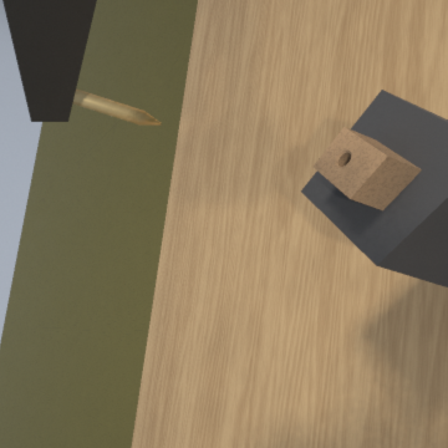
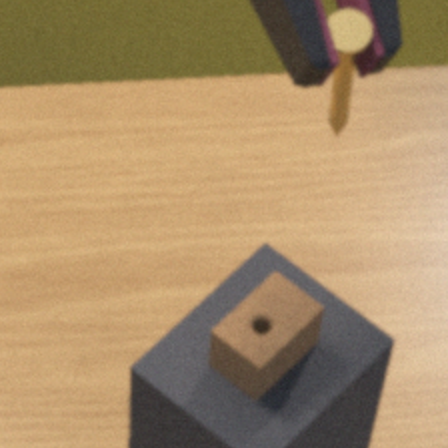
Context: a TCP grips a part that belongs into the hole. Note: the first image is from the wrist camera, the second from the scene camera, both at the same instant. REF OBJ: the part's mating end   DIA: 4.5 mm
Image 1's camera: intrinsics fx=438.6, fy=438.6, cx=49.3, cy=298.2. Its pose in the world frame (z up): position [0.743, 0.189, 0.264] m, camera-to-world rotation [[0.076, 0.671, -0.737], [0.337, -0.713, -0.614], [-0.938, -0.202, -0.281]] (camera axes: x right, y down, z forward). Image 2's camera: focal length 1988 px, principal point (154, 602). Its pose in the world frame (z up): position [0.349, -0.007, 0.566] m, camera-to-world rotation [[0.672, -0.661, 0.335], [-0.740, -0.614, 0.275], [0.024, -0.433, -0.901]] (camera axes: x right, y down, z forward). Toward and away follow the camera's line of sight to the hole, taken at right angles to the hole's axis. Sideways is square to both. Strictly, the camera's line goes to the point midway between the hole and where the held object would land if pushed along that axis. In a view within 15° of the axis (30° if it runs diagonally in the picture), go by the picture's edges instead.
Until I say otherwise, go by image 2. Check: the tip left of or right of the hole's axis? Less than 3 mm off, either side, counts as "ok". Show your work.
Tip at (336, 135), hole at (261, 324)
Gap along the axis ≈ 77.3 mm
Pushed straight in, it lands at (305, 323)
Its miss has a component of 43.0 px right
Scale that way ≈ 3.77 px/mm
Offset = 43.0 / 3.77 = 11.4 mm
So: Right
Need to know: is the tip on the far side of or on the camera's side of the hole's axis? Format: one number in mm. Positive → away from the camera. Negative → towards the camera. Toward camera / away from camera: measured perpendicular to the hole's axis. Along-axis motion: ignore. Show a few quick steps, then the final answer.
Image 2: tip at (336, 135), hole at (261, 324)
Image 1: tip at (160, 124), hole at (343, 159)
Let g be the gap along the axis, d the offset away from image 2's camera, and s the offset to the right in image 2
s ≈ 11.4 mm
In image 2 it looks 44.8 mm out along the axis: 0.56 g + 0.83 d - 0.02 s = 44.8
In image 1 it looks 52.3 mm out along the axis: 0.73 g - 0.62 d - 0.27 s = 52.3
Solving: g = 77.5 mm, d = 2.0 mm
So: 2.0
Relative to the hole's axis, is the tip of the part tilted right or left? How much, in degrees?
2° right
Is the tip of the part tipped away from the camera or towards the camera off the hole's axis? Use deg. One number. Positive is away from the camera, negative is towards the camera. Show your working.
If it were straight, the part would be seen about 39° from end-on
It's seen about 29° from end-on
Its back end leans 39 - 29 = 10° towards the camera, so its tip points away from the camera
So: 10
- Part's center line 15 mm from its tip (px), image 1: (117, 110)
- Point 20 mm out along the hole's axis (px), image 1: (302, 143)
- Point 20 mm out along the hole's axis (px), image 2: (267, 281)
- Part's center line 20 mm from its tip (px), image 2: (341, 90)
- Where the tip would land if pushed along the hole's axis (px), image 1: (339, 188)
